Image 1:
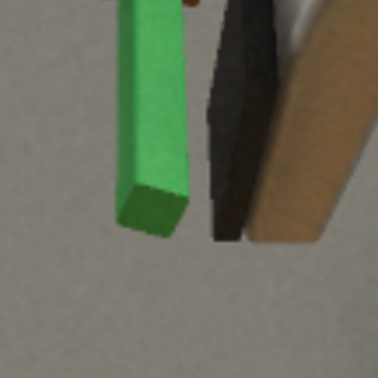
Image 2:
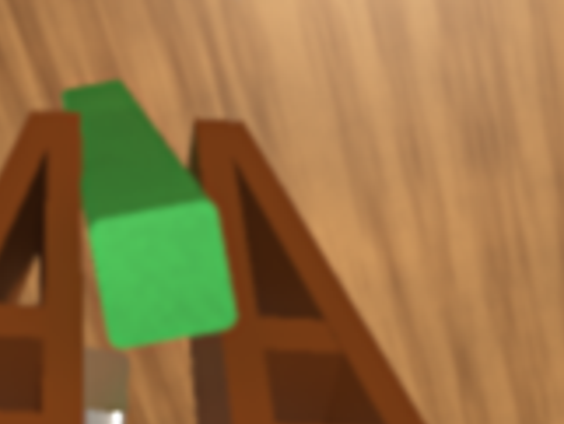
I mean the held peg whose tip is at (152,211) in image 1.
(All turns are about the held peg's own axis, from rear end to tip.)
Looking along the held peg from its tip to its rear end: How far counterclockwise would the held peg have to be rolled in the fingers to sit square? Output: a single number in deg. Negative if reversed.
+14

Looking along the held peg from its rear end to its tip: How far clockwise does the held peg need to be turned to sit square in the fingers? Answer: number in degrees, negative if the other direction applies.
+14

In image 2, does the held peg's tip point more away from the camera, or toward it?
away

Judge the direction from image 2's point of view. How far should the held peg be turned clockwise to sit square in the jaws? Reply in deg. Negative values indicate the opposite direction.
+14
